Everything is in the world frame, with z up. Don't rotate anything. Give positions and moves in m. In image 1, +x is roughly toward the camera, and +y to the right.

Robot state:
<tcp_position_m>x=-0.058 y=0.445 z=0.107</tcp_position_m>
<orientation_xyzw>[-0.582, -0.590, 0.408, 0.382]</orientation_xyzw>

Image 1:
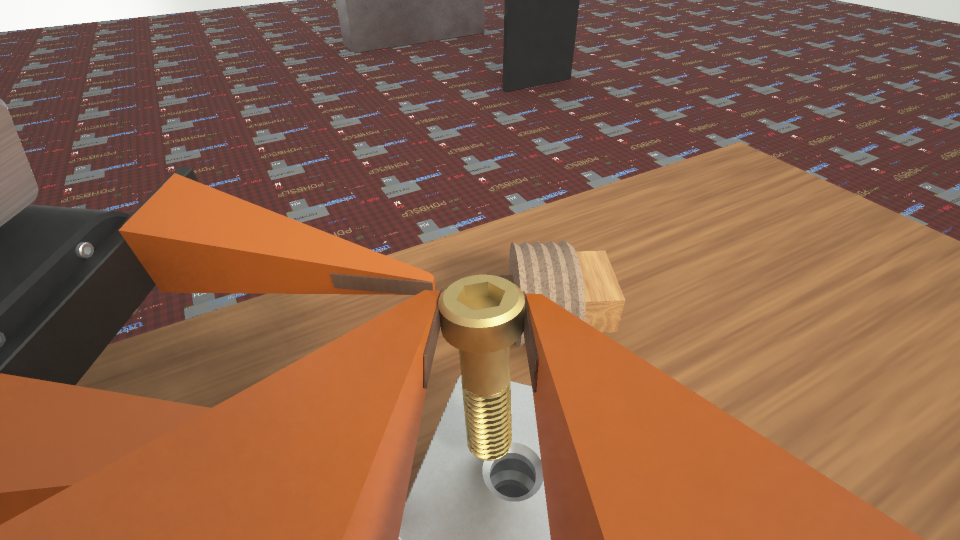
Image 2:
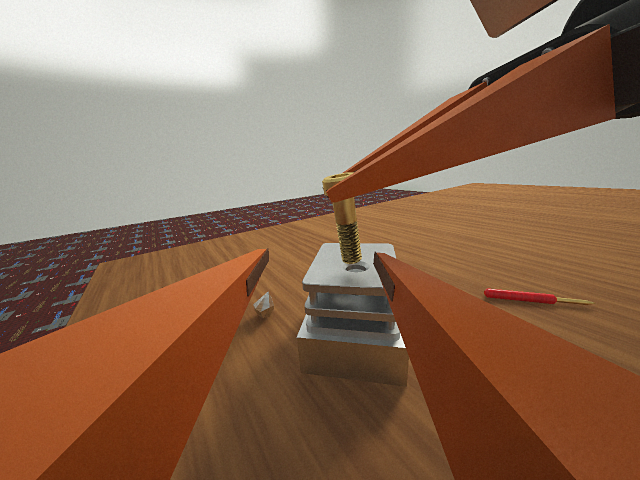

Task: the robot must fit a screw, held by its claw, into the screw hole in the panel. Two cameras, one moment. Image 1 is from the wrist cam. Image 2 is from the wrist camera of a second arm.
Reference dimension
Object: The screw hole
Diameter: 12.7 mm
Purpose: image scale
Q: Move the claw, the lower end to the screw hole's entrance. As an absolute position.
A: x=-0.055 y=0.452 z=0.099
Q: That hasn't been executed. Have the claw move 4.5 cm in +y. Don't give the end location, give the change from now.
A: x=0.000 y=0.045 z=0.000
